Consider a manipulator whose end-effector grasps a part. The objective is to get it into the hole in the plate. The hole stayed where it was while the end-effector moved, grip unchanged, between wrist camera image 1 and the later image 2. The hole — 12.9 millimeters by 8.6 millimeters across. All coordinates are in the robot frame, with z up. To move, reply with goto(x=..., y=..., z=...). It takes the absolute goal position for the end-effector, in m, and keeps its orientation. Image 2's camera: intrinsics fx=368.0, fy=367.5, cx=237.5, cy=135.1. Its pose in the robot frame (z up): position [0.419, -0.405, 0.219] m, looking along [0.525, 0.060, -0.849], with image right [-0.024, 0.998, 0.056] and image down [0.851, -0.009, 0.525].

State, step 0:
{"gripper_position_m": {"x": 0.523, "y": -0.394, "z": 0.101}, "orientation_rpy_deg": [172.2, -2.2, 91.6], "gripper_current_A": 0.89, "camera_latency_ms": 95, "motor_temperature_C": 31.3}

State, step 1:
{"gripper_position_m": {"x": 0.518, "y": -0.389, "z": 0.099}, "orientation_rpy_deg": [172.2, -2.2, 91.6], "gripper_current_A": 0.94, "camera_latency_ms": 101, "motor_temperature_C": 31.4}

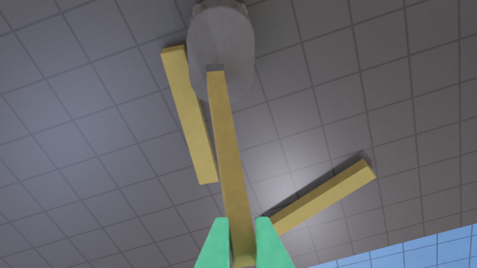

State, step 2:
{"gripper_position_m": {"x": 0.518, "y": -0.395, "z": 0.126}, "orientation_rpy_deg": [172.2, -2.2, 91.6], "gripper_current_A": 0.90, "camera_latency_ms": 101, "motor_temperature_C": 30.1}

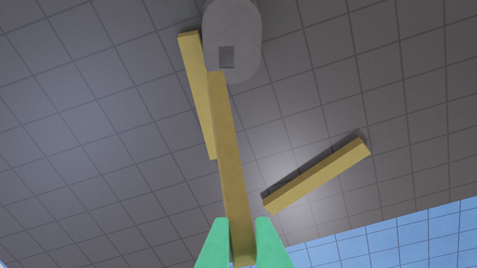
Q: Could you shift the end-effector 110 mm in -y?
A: goto(x=0.518, y=-0.505, z=0.126)
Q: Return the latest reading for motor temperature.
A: 30.1 C
